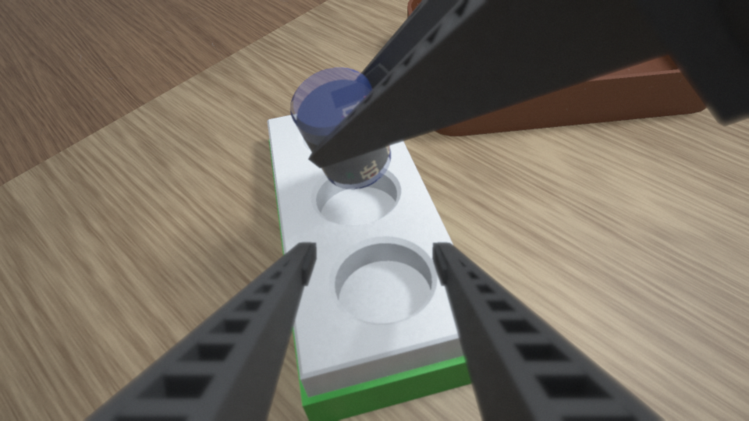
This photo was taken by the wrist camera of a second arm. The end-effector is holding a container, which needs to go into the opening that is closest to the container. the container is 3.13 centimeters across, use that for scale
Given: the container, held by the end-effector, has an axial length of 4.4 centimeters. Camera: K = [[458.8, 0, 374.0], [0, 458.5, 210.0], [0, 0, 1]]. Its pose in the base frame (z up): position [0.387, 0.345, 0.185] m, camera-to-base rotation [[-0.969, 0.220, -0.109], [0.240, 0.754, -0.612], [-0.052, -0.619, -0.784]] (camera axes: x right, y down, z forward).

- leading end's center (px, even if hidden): (357, 161)
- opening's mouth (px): (356, 192)
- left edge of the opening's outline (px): (315, 198)
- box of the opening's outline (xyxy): [315, 166, 396, 222]
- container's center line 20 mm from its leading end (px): (346, 135)
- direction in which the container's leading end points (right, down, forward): [0.21, 0.44, 0.88]
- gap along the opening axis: 15.0 mm
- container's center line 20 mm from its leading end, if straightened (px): (352, 123)
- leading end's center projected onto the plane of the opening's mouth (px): (361, 185)

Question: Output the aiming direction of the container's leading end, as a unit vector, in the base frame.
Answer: [-0.20, -0.16, -0.97]

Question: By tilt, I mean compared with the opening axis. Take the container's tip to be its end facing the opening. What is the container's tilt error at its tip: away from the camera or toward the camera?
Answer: The tip is off by 17° away from the camera.

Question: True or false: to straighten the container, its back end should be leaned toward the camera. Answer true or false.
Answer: false

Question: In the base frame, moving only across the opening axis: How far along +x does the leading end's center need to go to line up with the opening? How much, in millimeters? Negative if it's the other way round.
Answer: +3.2

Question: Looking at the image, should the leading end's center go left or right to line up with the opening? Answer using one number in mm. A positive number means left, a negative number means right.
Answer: +2.7

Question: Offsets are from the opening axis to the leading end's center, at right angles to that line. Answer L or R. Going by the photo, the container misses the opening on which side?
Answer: R

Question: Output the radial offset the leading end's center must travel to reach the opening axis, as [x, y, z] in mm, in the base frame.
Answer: [3.2, 3.7, 0.4]

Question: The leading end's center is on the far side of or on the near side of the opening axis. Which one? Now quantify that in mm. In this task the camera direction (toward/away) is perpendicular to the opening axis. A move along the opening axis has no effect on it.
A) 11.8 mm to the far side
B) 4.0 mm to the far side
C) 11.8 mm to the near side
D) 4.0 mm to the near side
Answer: B

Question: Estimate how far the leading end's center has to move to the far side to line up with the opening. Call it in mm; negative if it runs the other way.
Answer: -4.0

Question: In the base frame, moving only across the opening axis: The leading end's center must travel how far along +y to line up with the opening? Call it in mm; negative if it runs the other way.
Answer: +3.7

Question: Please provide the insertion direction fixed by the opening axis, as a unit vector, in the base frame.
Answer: [0.00, 0.11, -0.99]
